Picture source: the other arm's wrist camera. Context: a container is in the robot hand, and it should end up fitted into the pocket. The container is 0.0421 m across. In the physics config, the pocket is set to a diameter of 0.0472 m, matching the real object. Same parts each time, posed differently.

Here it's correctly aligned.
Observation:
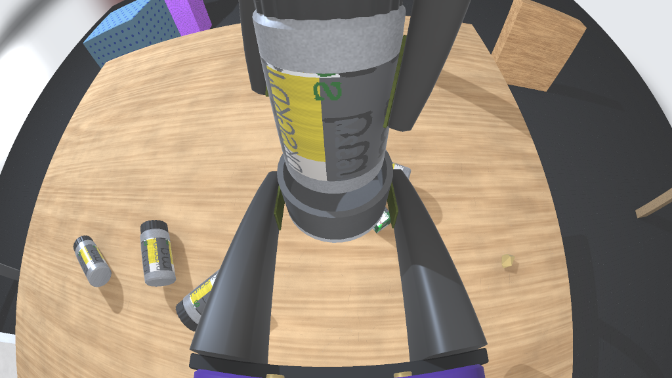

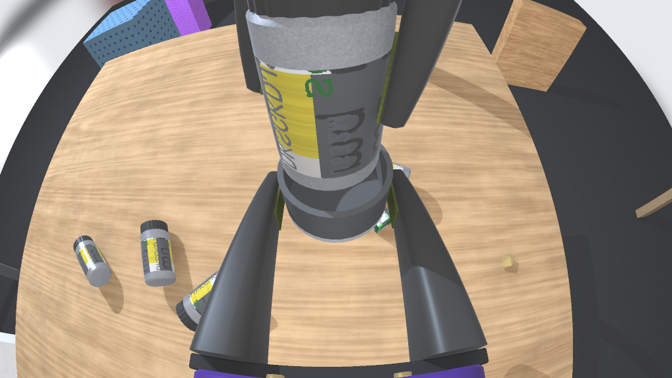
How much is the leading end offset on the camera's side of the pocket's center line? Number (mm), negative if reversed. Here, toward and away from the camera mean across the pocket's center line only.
-1.2
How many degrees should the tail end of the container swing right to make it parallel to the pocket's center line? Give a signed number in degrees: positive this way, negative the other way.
0
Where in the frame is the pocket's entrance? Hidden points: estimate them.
(334, 165)
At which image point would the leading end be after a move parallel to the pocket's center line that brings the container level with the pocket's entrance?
(330, 164)
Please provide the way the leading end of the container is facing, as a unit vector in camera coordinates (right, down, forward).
[0.02, 0.56, 0.82]

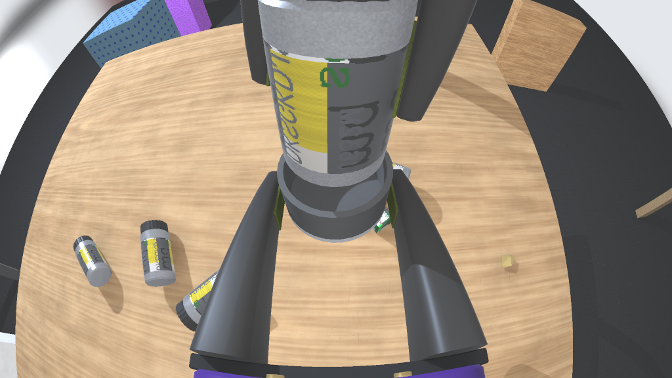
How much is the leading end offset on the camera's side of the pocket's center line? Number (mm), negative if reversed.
0.1
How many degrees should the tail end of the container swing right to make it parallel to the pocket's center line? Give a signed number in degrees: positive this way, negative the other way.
-2
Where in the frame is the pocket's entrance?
(334, 165)
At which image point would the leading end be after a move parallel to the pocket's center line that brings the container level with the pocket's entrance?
(334, 166)
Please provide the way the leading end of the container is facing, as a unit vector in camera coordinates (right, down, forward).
[-0.02, 0.55, 0.83]

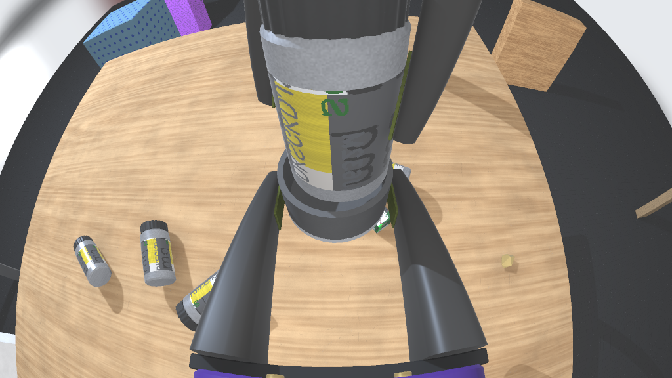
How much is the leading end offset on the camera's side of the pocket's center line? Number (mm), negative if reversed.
1.2
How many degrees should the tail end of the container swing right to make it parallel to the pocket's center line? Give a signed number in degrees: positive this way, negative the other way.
0
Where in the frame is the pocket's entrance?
(334, 165)
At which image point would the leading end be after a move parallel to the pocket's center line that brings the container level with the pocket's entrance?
(339, 167)
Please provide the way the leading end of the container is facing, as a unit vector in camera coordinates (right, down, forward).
[0.03, 0.56, 0.83]

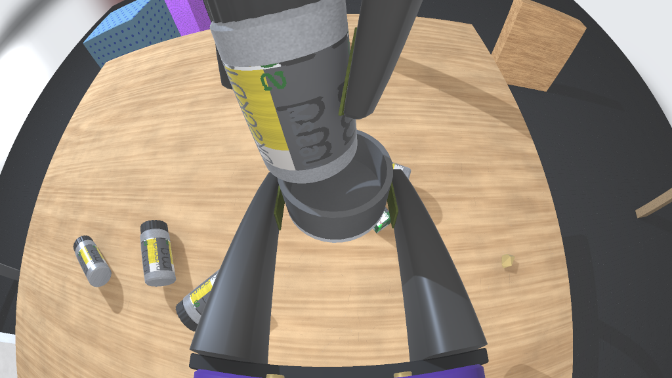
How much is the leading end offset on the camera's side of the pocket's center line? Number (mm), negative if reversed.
-5.9
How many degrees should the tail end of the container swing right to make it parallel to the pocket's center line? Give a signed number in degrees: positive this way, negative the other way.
5
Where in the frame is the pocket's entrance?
(334, 165)
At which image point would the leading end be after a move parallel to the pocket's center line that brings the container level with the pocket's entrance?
(311, 158)
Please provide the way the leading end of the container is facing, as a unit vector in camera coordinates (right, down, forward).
[0.11, 0.59, 0.80]
